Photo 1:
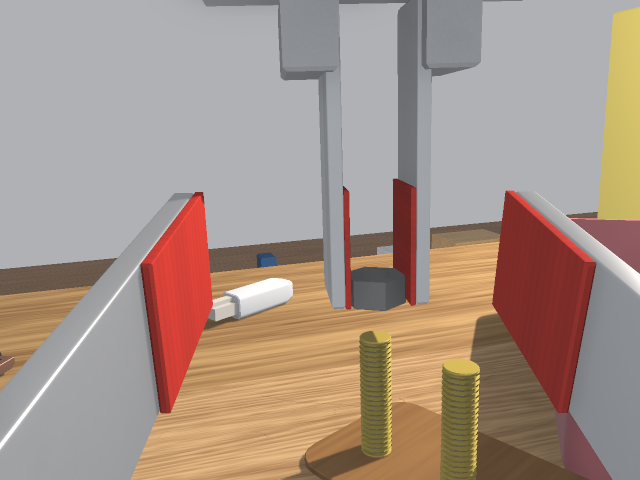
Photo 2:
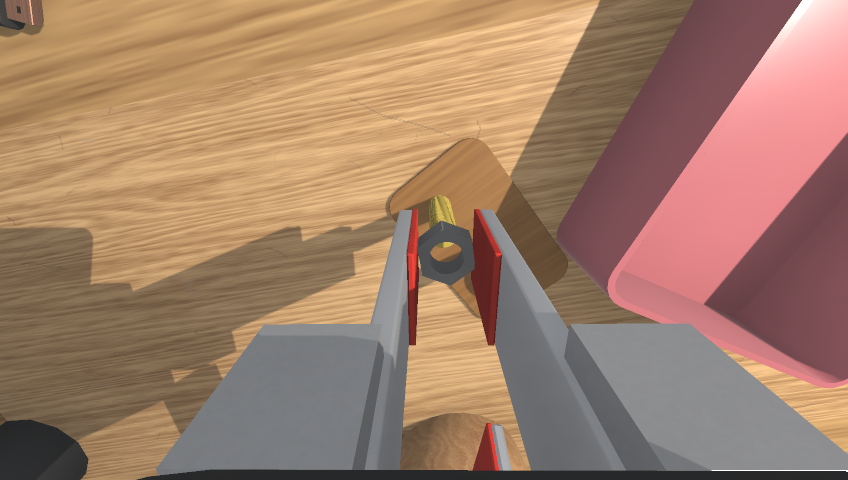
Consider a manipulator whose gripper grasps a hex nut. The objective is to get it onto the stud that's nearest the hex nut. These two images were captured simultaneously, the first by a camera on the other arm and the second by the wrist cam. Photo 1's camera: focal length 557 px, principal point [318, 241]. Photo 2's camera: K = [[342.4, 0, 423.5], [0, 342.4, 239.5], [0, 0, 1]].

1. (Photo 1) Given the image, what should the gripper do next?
It's lined up and straight, so slide it straight on.

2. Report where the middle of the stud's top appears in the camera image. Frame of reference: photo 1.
[375, 336]

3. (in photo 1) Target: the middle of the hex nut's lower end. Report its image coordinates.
[374, 301]

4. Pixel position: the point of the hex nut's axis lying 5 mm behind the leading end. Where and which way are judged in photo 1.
[374, 285]

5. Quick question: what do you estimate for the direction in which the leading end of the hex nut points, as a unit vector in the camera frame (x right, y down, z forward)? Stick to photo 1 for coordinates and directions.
[0.03, 0.98, 0.22]

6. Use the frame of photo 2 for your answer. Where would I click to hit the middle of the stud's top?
[443, 235]

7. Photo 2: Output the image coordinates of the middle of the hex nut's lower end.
[445, 247]

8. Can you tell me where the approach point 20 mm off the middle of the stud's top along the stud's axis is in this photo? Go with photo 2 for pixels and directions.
[446, 259]

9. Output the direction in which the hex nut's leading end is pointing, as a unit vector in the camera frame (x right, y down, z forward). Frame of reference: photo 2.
[0.01, -0.36, 0.93]

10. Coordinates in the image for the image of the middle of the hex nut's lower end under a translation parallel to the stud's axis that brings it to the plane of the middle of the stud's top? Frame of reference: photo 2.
[443, 235]

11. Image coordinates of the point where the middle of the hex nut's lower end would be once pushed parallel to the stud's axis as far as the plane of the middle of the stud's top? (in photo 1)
[375, 336]
